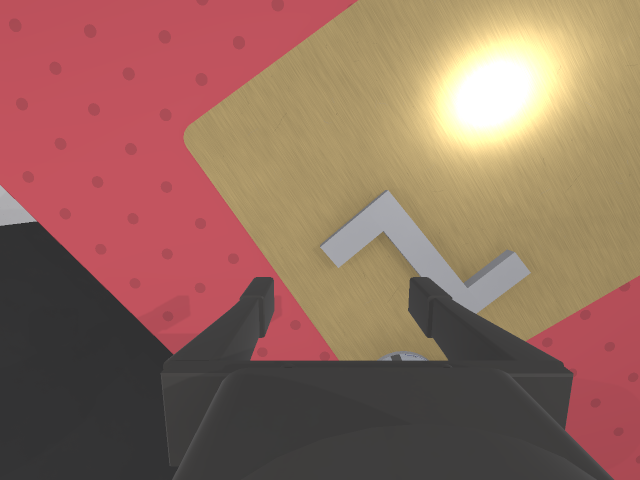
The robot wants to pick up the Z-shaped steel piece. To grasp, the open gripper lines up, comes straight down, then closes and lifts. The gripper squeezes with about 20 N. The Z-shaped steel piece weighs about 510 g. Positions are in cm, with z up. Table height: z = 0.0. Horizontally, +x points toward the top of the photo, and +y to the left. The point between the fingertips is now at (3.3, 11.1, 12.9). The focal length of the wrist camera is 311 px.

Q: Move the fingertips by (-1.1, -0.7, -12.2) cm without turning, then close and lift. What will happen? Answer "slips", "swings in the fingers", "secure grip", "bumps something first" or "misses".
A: slips

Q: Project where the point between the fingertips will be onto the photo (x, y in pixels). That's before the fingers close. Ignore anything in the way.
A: (340, 258)

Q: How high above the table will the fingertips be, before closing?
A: 0.7 cm

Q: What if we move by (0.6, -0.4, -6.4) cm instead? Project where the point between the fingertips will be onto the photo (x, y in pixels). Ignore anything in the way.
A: (340, 254)

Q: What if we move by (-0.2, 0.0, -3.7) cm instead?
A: (337, 277)

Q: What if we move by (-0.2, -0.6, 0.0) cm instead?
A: (354, 298)

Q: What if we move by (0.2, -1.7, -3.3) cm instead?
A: (366, 273)

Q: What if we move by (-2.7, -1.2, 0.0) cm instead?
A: (364, 347)

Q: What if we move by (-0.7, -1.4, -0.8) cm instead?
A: (366, 302)

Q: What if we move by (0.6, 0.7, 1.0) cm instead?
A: (327, 290)

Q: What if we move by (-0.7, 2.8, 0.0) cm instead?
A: (283, 308)
